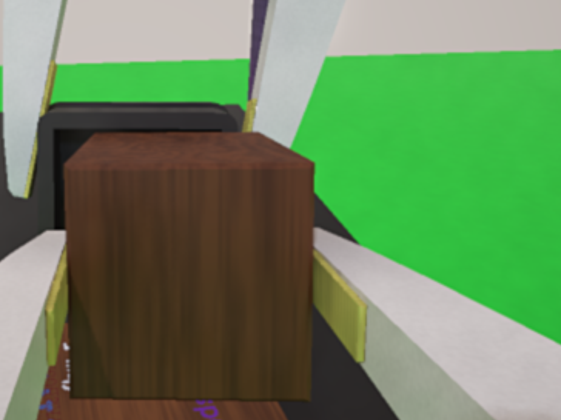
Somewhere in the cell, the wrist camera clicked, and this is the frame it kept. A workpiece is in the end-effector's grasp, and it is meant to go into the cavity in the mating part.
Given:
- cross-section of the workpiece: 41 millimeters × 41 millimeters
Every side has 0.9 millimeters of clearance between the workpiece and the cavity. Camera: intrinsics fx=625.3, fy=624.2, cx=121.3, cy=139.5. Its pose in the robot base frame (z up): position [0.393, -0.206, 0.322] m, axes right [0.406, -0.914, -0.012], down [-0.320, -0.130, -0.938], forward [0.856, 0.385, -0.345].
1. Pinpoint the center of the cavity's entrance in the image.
[136, 211]

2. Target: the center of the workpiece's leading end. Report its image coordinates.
[176, 212]

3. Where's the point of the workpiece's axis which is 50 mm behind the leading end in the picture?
[186, 274]

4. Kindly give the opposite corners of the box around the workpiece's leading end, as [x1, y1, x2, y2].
[98, 135, 254, 286]

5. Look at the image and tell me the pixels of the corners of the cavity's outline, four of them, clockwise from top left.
[53, 128], [221, 129], [218, 291], [54, 290]

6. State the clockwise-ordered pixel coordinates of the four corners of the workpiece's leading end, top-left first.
[98, 136], [254, 135], [253, 286], [101, 286]

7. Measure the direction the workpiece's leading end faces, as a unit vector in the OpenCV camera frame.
[0.05, -0.10, 0.99]

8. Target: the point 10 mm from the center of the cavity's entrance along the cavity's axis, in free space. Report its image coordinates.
[137, 220]

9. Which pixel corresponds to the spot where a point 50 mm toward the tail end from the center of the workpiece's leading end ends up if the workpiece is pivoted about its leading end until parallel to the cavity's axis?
[199, 277]

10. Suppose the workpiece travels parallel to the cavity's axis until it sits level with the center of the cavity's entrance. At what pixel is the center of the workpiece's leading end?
[175, 210]

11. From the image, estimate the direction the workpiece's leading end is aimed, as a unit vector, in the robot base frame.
[0.90, 0.35, -0.25]

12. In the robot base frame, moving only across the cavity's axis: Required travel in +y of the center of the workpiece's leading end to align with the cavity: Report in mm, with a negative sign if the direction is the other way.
+9.2

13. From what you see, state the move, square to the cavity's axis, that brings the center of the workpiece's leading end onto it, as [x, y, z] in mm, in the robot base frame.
[-4.1, 9.2, 0.0]

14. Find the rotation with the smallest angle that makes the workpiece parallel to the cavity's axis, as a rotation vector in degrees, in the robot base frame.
[1, 0, 2]

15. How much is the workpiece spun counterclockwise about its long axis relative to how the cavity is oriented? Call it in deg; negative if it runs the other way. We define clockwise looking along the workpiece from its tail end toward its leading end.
+1

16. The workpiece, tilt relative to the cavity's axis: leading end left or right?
Right

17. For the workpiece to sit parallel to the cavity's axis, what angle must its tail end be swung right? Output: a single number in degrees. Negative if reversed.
+2

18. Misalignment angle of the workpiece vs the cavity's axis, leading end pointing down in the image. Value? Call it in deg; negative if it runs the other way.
+1
